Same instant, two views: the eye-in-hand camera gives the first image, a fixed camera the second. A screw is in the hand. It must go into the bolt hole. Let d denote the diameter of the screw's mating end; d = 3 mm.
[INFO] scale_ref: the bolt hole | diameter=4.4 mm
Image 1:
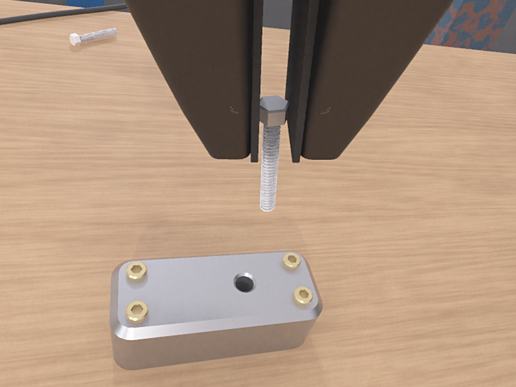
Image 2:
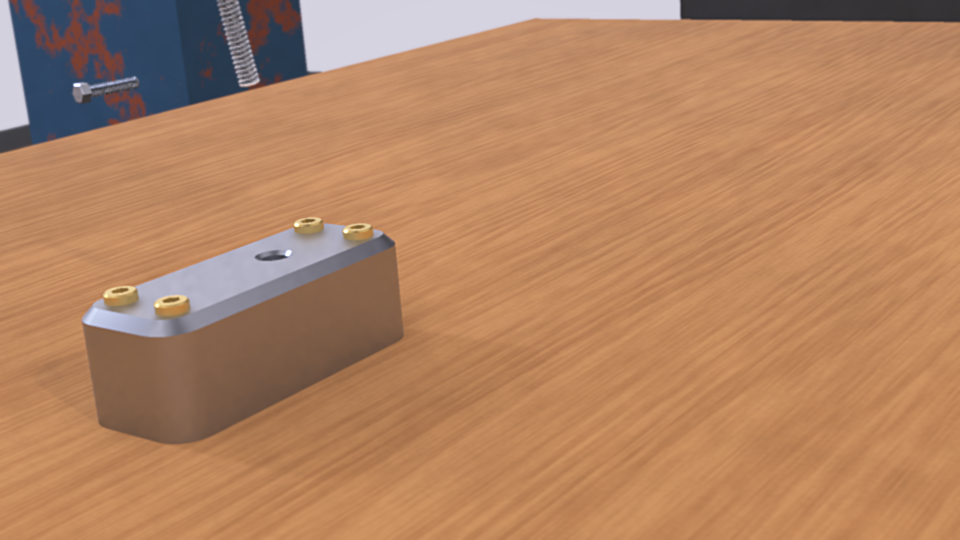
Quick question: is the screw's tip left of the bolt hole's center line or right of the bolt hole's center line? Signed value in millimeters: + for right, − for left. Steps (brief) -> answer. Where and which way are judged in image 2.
Tip at (249, 83), bolt hole at (273, 255)
Gap along the axis ≈ 25.0 mm
Pushed straight in, it lands at (270, 254)
Its miss has a component of 3.0 px left
Scale that way ≈ 6.97 px/mm
Offset = 3.0 / 6.97 = 0.4 mm
=> -0.4

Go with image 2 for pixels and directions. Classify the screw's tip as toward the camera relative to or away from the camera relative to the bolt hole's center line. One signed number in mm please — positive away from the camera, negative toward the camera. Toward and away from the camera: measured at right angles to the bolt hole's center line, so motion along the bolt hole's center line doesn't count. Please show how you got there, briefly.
Image 2: tip at (249, 83), bolt hole at (273, 255)
Image 1: tip at (267, 206), bolt hole at (245, 282)
Let g be the gap along the axis, d the offset away from image 2's camera, and s the offset to the right in image 2
s ≈ -0.4 mm
In image 2 it looks 24.3 mm out along the axis: 0.96 g + 0.27 d = 24.3
In image 1 it looks 15.0 mm out along the axis: 0.57 g + 0.78 d - 0.26 s = 15.0
Solving: g = 25.1 mm, d = 0.8 mm
=> 0.8

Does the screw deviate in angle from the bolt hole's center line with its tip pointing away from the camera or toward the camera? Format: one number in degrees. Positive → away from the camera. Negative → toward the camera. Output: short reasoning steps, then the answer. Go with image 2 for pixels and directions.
If it were straight, the screw would be seen about 82° from end-on
It's seen about 76° from end-on
Its top leans 82 - 76 = 6° toward the camera, so its tip points away from the camera
=> 6

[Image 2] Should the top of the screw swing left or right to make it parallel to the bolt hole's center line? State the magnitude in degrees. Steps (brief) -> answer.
Tip at (249, 83)
10 mm back along its center line: (231, 14)
If it were straight, that would be at (240, 11)
The difference has a component of 10.1 px left
At about 7.36 px/mm, that's 10.1 / 7.36 = 1.4 mm
Its top leans asin(1.4 / 10) = 8° that way, so its tip points right
=> right, 8 degrees

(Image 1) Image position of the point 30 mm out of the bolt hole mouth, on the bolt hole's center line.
(272, 191)

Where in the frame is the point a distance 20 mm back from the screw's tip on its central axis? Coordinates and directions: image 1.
(272, 120)

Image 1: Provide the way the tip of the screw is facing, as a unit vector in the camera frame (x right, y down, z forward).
[-0.03, 0.72, 0.69]

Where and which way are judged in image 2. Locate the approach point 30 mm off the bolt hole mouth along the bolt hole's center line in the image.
(248, 48)

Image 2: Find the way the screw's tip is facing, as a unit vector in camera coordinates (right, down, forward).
[0.19, 0.90, 0.40]

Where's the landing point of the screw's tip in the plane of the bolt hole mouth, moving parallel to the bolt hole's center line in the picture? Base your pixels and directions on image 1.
(245, 279)
